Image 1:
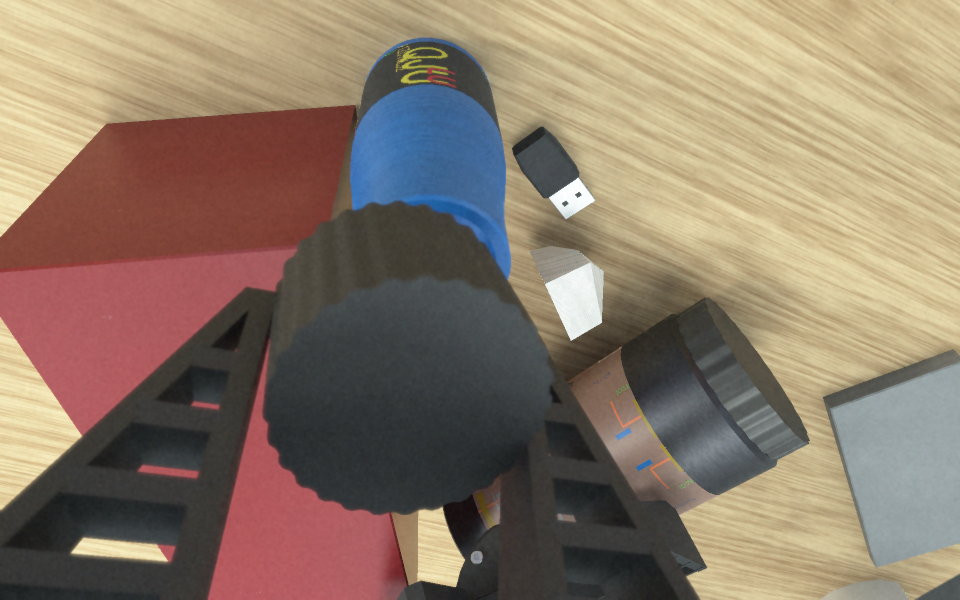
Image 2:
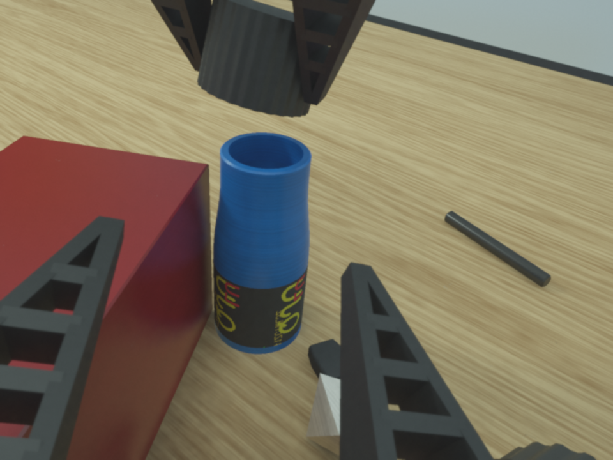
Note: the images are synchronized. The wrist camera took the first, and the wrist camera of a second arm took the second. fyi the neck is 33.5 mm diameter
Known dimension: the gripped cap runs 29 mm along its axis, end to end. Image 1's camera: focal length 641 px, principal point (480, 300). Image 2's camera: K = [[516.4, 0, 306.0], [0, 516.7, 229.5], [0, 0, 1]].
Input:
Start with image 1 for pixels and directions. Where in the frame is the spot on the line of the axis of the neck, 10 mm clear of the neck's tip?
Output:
(430, 299)
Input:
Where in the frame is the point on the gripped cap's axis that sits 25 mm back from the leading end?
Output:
(411, 390)
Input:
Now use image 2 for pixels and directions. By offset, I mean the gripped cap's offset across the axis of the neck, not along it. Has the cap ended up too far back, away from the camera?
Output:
Yes
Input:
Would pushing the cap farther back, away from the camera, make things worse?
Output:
Yes
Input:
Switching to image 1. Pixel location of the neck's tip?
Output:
(429, 268)
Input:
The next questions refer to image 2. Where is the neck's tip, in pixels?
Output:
(266, 150)
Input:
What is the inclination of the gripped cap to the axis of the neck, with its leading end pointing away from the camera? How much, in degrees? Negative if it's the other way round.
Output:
-8
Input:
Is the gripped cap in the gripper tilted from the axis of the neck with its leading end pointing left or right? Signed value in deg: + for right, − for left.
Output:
-12
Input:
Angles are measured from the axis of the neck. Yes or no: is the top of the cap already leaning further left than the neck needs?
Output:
no
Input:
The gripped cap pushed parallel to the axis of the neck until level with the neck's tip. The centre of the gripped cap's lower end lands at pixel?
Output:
(252, 142)
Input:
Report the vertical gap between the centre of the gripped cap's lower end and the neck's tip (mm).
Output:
18 mm
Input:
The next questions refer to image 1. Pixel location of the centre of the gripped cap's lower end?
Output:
(392, 308)
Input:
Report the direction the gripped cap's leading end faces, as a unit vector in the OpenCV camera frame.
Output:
[-0.23, -0.46, 0.86]
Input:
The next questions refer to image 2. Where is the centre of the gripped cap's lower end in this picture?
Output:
(253, 96)
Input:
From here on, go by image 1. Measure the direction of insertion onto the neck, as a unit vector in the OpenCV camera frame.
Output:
[-0.07, -0.63, 0.78]
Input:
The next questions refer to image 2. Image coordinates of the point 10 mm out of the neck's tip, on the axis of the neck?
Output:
(267, 125)
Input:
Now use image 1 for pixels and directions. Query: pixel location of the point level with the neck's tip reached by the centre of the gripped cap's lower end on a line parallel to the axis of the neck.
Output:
(396, 251)
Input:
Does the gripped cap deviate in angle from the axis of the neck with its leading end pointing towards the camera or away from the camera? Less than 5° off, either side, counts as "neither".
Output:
Away
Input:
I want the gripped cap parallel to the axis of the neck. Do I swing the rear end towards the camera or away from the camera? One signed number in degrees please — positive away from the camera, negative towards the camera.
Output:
11
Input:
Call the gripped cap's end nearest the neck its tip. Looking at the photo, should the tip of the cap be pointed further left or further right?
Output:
It should be pointed further right.
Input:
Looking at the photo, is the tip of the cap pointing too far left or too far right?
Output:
It's pointing too far left.
